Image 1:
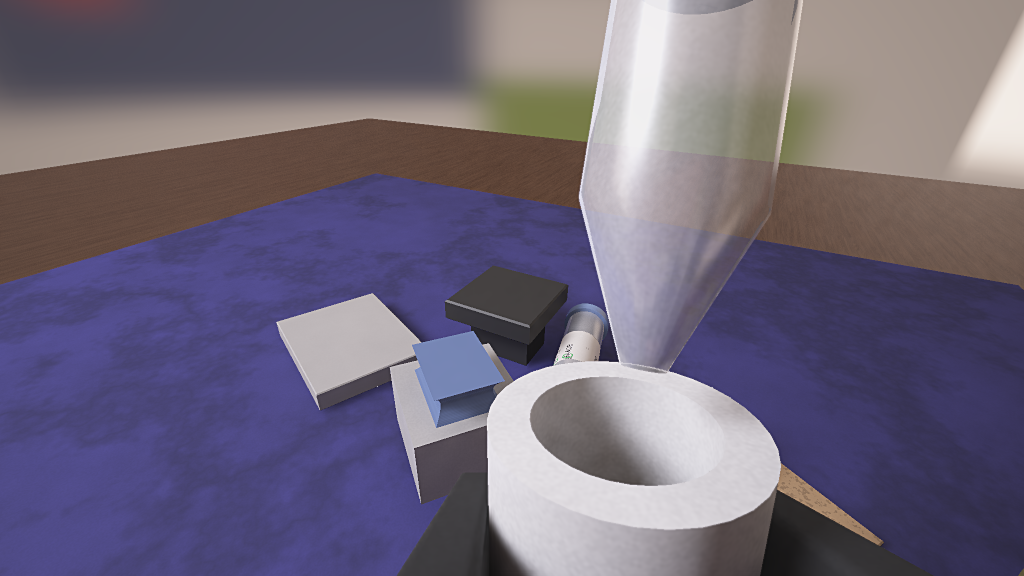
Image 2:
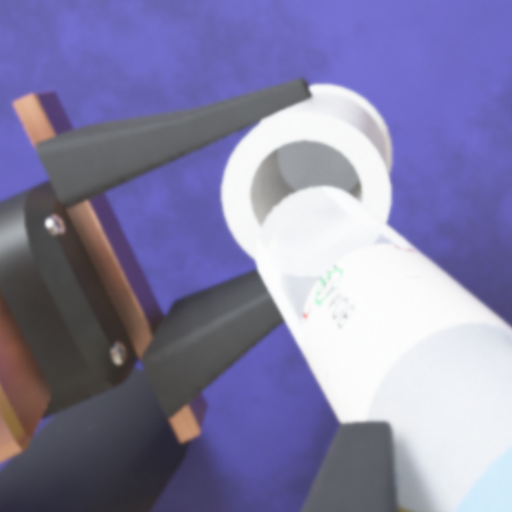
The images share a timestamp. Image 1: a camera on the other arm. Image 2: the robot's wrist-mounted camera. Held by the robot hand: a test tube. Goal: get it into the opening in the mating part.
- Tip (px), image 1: (642, 368)
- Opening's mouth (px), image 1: (622, 419)
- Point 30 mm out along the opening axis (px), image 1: (639, 209)
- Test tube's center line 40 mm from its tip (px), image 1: (689, 72)
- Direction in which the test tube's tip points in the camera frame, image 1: [-0.17, 0.99, -0.03]
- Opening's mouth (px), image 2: (306, 195)
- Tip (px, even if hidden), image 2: (291, 216)
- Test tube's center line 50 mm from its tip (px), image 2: (364, 303)
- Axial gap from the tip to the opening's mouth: 9.6 mm
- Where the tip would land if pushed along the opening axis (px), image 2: (296, 205)
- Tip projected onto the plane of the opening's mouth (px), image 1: (637, 432)
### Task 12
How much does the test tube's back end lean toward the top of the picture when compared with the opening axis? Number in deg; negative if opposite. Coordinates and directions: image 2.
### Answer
-2.0
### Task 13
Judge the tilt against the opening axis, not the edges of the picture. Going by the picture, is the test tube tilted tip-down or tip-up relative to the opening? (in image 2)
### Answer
tip-up
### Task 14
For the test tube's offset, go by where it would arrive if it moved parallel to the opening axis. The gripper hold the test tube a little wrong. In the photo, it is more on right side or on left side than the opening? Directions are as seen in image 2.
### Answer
Left side
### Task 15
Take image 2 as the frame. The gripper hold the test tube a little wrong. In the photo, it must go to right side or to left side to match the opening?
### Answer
Right side
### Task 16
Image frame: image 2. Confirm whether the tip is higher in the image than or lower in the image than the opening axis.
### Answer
Lower
